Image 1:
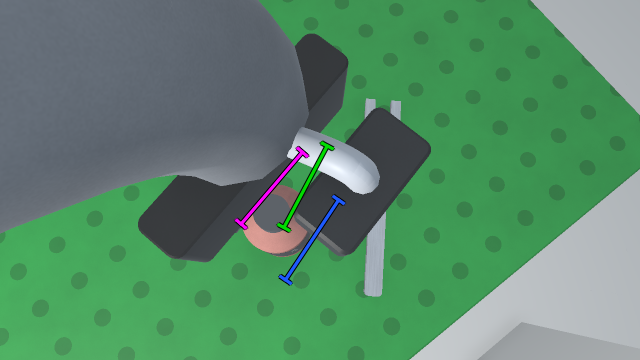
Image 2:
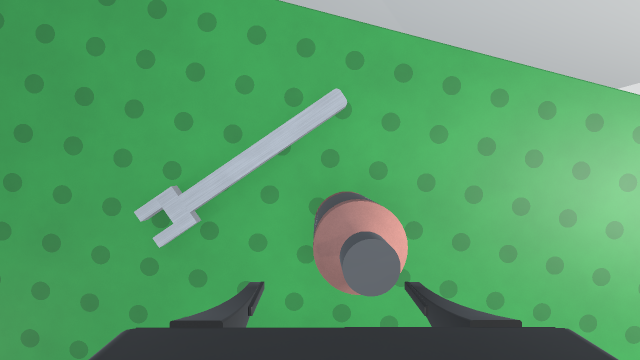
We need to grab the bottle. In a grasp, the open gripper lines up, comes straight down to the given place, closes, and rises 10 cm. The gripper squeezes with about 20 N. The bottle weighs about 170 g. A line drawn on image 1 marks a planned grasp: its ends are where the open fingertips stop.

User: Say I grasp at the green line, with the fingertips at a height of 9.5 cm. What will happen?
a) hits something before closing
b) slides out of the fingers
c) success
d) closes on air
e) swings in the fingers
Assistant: a
